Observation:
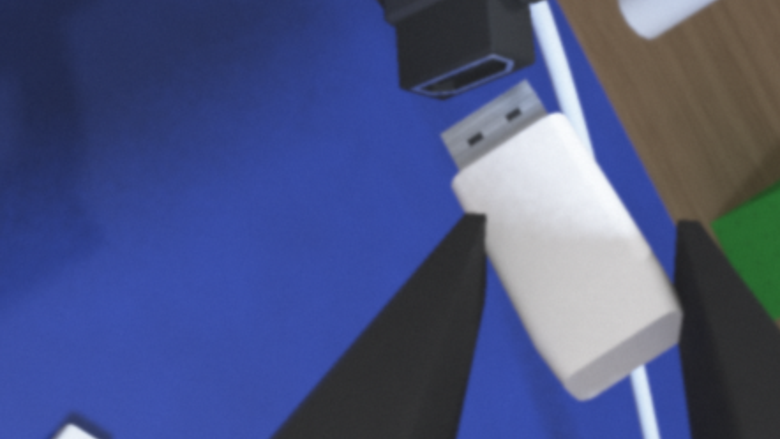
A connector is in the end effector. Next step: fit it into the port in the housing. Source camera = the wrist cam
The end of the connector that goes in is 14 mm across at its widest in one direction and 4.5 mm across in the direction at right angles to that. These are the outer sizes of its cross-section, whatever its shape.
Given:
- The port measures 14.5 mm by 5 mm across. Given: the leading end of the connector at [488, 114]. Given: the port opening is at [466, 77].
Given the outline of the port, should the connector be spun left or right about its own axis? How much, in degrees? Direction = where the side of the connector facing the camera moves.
Left, 24.3 deg
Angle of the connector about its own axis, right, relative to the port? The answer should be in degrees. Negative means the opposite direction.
24.3
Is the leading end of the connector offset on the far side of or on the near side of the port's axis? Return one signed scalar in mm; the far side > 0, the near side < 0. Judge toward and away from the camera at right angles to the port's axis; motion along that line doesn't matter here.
1.7
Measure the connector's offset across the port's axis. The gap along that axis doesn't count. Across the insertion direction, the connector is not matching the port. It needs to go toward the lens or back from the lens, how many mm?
Toward the lens, 1.7 mm.
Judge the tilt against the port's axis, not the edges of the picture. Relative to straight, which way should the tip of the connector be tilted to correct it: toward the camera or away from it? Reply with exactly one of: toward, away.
toward
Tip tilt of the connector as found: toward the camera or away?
As found, the tip is tilted 23.3° away from the camera.
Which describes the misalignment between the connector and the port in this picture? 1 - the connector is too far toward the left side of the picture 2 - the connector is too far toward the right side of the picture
2
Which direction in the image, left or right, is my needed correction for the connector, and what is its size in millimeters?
Left, 2.6 mm
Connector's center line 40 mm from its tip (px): [618, 338]
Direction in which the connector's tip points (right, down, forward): [-0.44, -0.68, 0.58]
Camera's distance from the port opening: 16.3 cm
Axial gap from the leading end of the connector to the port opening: 5.1 mm
